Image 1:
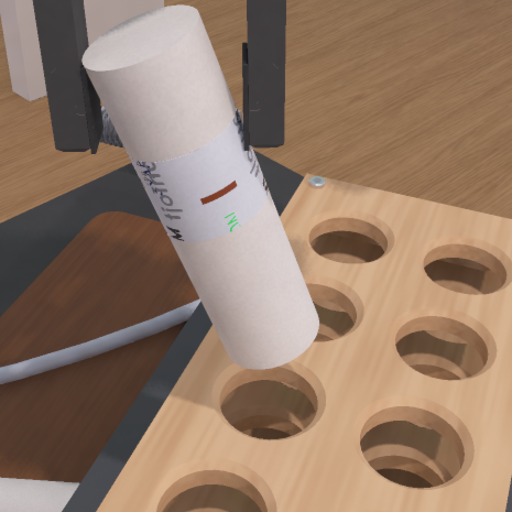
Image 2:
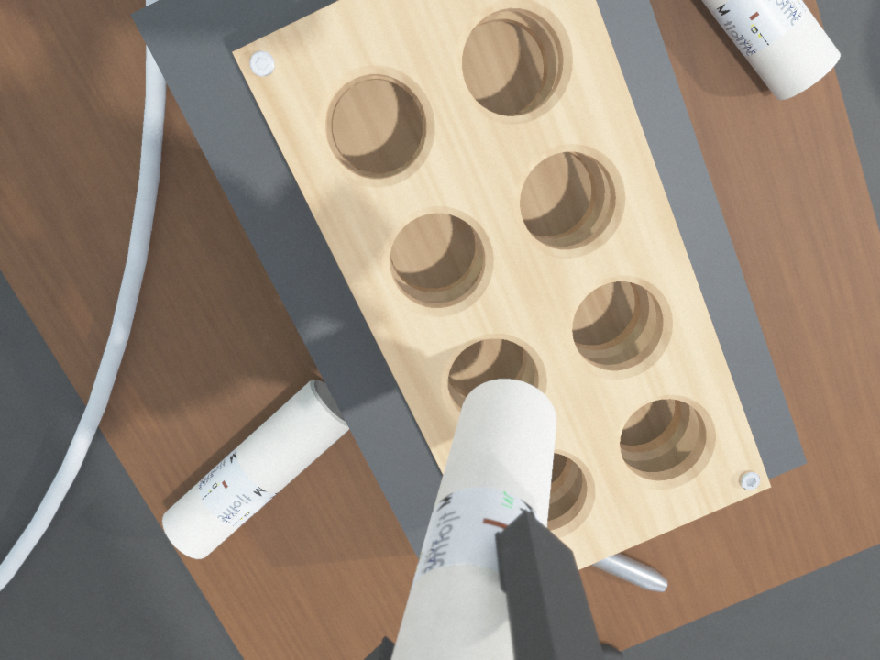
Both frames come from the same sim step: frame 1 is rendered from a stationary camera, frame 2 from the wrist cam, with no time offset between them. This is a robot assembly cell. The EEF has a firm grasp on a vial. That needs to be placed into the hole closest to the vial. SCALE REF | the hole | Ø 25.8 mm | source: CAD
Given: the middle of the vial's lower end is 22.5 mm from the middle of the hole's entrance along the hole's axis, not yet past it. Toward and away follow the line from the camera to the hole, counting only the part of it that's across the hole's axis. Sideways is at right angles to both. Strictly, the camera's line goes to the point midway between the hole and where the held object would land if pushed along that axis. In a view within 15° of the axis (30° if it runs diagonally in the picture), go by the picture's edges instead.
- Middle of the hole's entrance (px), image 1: (268, 395)
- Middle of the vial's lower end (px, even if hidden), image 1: (273, 335)
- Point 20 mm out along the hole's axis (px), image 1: (272, 340)
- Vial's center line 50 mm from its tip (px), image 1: (199, 170)
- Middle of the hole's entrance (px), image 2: (494, 384)
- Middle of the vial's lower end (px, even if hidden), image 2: (508, 416)
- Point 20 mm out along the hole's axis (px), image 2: (504, 410)
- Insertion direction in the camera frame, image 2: [-0.06, -0.27, 0.96]
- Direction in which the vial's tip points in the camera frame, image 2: [0.19, -0.49, 0.85]
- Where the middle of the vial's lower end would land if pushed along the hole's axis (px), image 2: (496, 386)
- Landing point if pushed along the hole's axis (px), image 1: (269, 398)
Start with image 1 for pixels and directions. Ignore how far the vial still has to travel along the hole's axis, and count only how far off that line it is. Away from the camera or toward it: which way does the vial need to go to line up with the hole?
away
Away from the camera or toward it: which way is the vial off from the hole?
toward
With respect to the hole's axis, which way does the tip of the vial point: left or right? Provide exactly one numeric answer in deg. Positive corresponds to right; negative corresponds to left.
20
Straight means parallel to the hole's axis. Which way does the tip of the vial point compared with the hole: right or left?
Right
